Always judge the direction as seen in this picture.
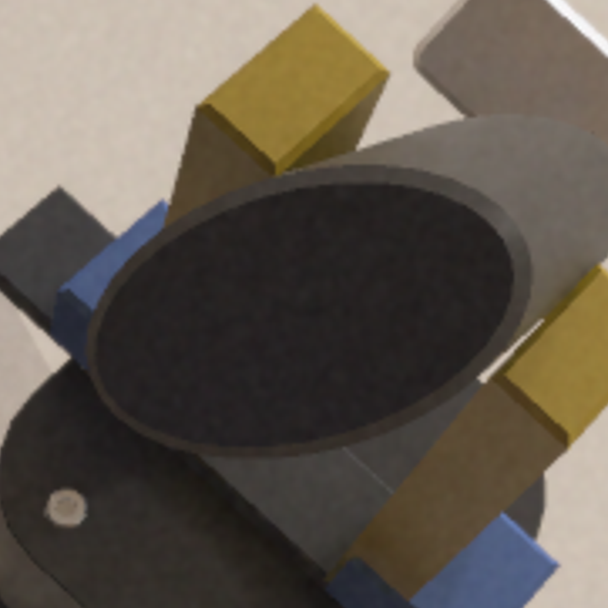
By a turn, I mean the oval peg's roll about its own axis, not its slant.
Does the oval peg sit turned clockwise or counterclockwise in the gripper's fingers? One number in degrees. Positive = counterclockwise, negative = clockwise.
-31
